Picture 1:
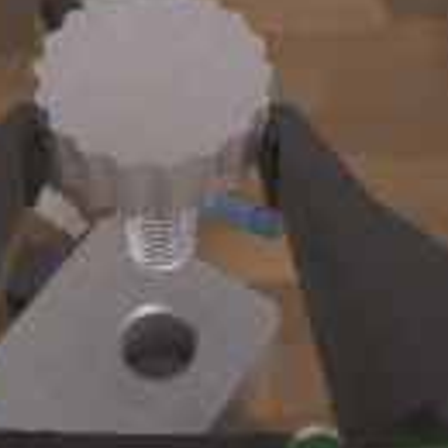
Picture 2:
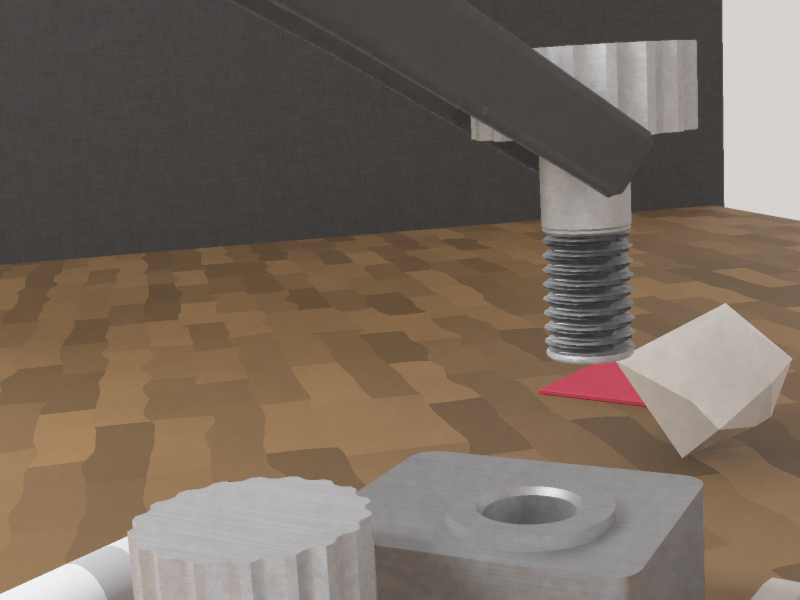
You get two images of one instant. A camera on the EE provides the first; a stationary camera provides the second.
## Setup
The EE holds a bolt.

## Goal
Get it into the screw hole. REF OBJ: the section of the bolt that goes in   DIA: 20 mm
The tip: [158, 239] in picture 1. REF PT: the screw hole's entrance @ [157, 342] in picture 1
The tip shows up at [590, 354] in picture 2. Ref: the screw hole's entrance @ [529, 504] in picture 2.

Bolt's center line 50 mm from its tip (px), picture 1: [154, 121]
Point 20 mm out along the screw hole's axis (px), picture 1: [156, 313]
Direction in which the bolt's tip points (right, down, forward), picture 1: [0.00, 0.65, 0.76]
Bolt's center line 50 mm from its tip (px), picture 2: [583, 127]
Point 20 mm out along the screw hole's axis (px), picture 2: [526, 419]
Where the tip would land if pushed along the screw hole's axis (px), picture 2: [594, 499]
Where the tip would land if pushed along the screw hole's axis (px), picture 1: [161, 297]
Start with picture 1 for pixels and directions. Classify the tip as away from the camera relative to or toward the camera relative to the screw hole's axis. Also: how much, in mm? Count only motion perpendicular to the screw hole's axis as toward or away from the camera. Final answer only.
Away, 14.7 mm
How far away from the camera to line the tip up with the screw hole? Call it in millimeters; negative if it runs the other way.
-14.7
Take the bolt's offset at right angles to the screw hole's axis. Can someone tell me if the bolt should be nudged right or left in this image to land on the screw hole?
It should be nudged left.
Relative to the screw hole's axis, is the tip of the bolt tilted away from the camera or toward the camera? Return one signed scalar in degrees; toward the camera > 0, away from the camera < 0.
0
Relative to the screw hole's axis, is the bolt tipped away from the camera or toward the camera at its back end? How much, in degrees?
0°
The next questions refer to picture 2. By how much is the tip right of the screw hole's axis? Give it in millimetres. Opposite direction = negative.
14.6
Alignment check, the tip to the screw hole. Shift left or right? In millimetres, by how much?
Left, 14.6 mm
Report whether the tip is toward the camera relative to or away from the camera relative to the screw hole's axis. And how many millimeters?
Away, 2.6 mm
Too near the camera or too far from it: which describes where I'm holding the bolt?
Too far from it.
